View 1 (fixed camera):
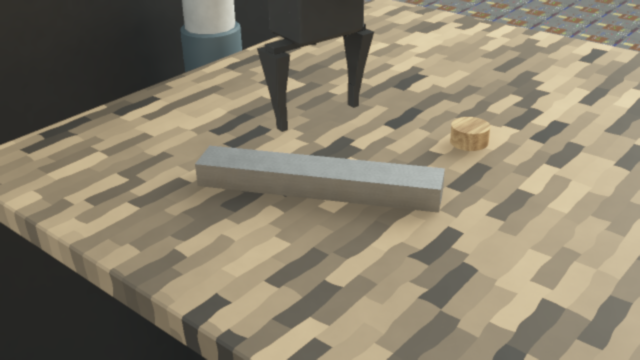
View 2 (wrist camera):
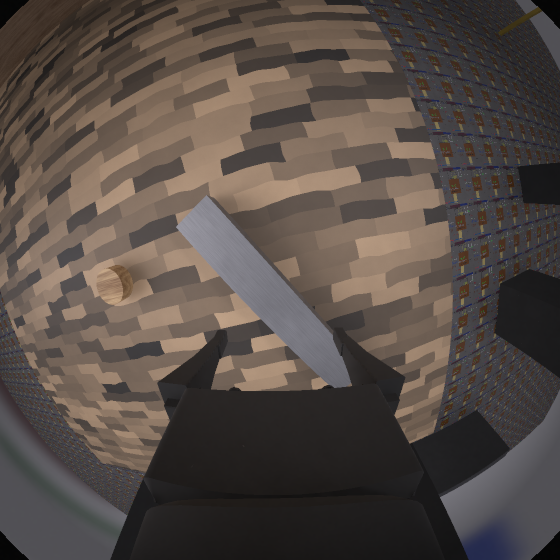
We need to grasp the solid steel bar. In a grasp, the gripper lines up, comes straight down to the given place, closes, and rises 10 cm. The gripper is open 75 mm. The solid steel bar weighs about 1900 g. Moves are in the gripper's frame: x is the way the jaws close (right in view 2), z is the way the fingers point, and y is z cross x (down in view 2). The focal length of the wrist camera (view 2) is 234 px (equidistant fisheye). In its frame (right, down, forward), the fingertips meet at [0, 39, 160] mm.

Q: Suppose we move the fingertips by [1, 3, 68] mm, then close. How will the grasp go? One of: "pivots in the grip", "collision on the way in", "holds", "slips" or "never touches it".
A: slips

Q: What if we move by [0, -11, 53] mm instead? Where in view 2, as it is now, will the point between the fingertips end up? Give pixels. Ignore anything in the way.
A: [279, 297]

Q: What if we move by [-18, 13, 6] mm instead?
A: [256, 347]

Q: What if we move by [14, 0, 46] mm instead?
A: [295, 311]

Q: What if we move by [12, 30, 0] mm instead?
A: [296, 369]

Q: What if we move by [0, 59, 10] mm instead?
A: [281, 389]

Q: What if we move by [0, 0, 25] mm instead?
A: [279, 321]

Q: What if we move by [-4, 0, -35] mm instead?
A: [274, 364]

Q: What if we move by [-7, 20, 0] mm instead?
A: [271, 359]
